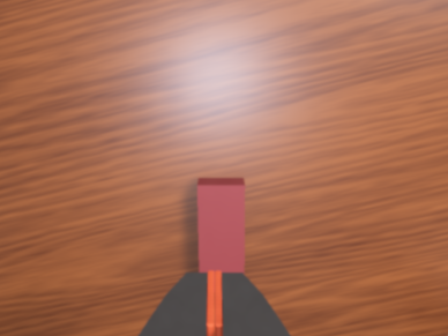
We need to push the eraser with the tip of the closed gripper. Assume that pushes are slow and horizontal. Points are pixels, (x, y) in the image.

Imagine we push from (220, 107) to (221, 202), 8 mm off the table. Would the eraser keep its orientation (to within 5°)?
Yes.

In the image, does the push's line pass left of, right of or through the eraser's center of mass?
Through it

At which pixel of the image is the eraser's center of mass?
(221, 235)

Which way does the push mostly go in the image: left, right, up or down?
down
